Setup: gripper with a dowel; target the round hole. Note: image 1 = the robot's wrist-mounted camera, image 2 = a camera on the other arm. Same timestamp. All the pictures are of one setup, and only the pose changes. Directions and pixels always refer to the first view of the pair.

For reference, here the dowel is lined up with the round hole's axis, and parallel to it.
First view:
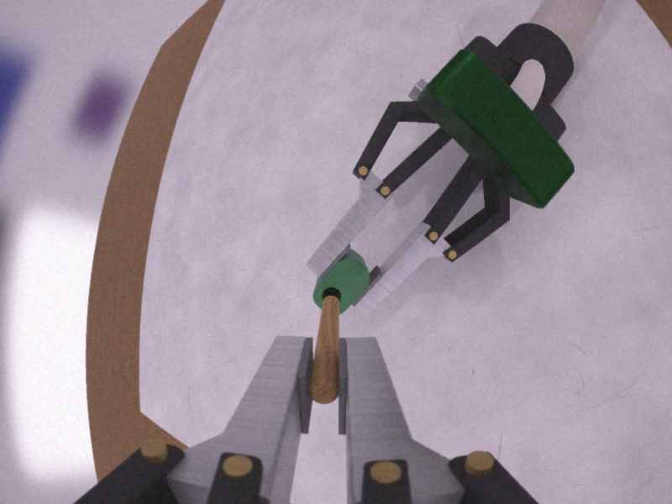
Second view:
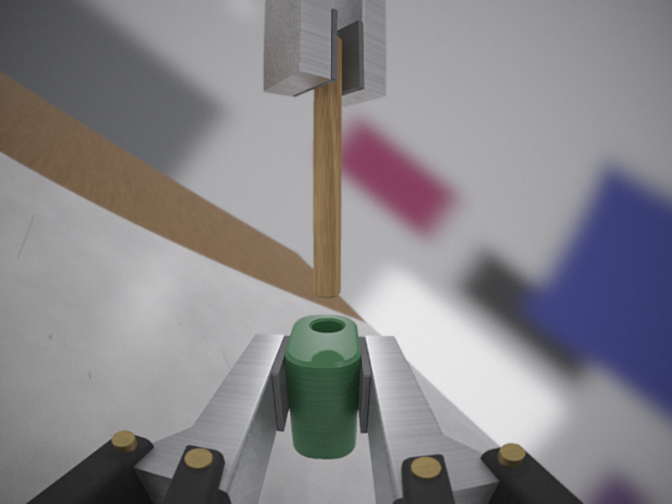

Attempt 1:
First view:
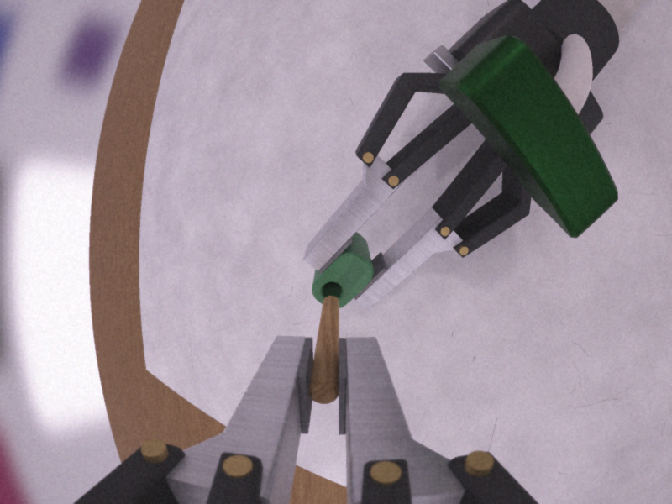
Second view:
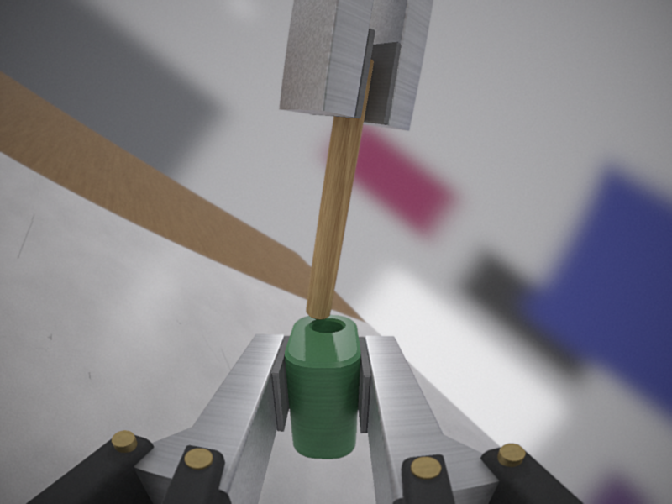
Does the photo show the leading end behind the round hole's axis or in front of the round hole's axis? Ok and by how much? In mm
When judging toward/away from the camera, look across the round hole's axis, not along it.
Behind, 5.4 mm

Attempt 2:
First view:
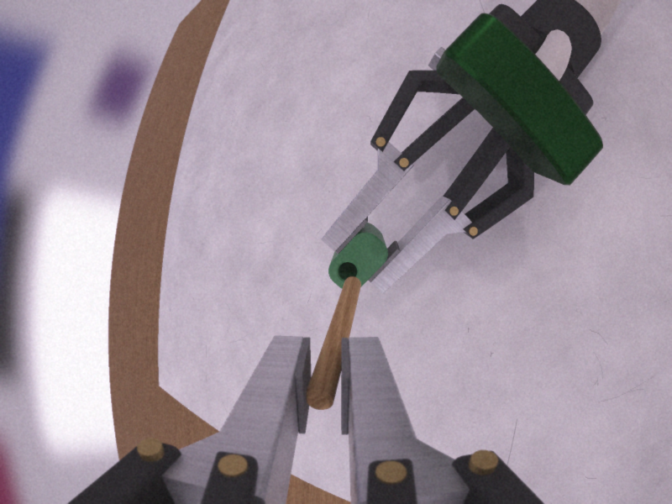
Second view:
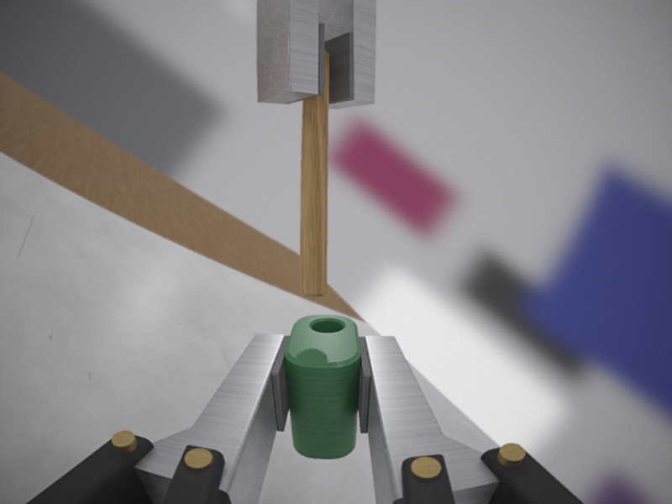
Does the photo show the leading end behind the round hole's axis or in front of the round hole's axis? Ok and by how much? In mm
Behind, 2.4 mm

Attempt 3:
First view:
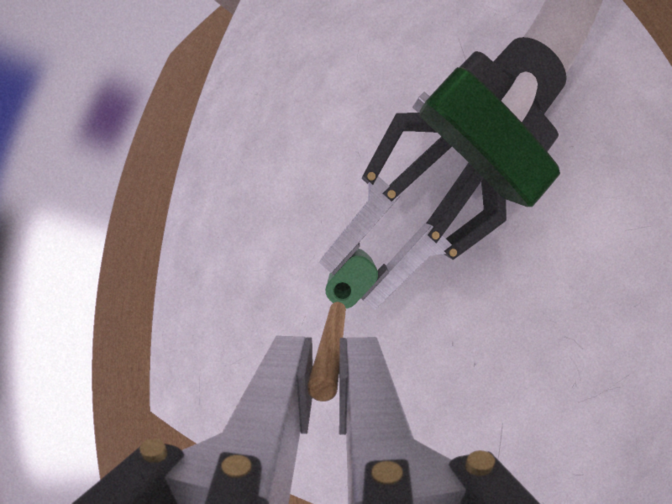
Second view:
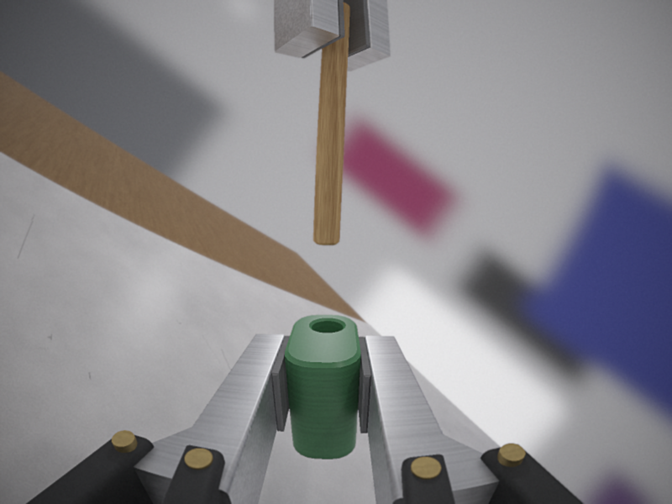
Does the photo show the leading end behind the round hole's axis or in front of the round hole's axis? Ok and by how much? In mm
Behind, 3.0 mm
